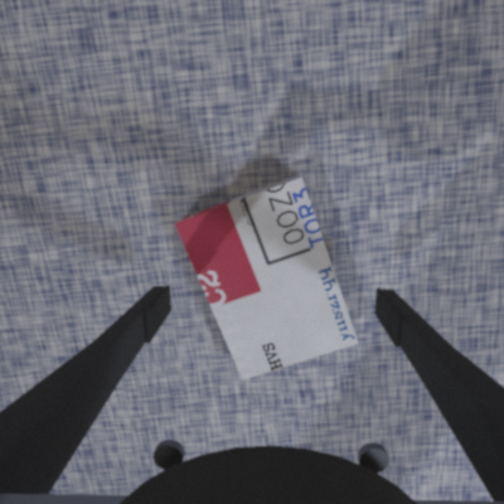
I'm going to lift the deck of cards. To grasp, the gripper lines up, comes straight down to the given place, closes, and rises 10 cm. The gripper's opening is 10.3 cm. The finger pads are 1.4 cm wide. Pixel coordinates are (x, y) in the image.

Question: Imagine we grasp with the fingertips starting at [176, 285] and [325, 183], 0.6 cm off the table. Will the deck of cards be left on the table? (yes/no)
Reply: no
